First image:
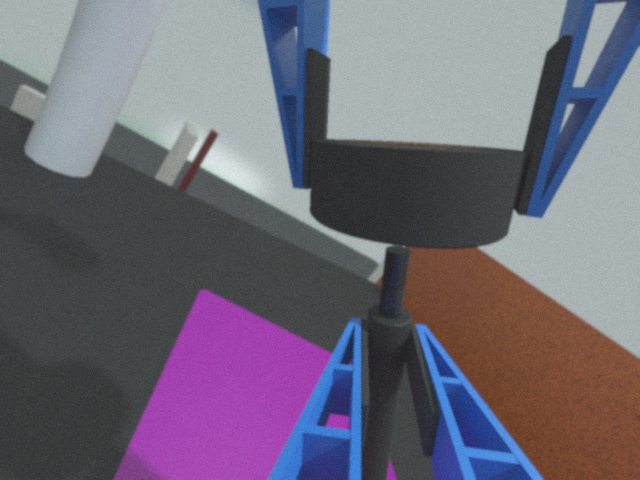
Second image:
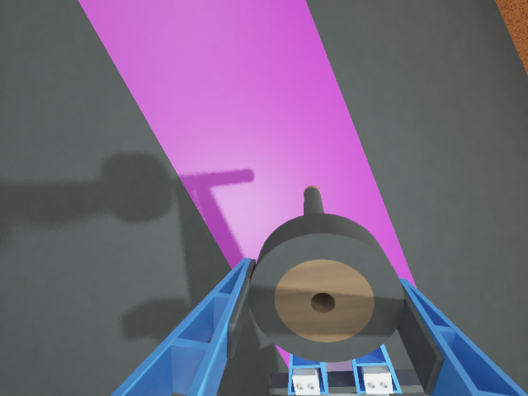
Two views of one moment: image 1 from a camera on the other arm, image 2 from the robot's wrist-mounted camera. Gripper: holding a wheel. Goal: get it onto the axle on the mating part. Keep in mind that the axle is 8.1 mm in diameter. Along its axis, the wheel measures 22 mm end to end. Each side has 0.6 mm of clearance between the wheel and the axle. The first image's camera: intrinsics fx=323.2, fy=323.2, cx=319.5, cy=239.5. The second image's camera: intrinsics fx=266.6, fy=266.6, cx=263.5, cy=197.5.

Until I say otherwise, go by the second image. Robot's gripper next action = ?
It's lined up and straight, so push it straight on.

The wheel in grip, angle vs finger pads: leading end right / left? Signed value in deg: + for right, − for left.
0
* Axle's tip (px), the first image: [398, 249]
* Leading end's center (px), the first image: [402, 216]
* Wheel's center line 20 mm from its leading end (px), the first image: [411, 151]
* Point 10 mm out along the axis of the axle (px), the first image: [402, 220]
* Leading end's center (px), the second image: [319, 271]
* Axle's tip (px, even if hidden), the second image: [318, 259]
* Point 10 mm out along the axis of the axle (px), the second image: [319, 270]
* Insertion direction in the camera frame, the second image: [0.14, -0.29, 0.95]
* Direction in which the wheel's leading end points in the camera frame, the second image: [0.14, -0.29, 0.95]
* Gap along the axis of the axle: 0.0112 m
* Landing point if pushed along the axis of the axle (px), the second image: [318, 259]
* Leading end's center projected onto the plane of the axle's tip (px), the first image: [398, 249]
